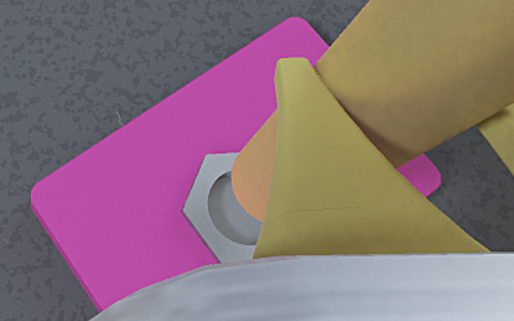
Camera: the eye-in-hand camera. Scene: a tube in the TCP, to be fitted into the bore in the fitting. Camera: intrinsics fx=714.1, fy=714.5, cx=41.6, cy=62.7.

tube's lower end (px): x=276, y=180
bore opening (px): x=245, y=206
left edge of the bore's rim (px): x=207, y=206
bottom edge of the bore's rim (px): x=250, y=245
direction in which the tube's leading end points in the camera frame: [0.04, 0.37, 0.93]
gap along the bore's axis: 43.3 mm
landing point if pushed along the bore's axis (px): x=235, y=210
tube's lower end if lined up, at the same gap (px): x=288, y=175

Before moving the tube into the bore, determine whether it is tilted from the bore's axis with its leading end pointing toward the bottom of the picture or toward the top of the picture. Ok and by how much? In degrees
0°

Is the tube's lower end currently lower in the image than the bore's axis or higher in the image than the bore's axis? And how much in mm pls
lower, 1.5 mm

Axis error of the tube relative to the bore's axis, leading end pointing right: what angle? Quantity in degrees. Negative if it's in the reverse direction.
2

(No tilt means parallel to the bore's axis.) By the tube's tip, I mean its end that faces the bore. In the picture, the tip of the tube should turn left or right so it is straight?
left
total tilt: 2°
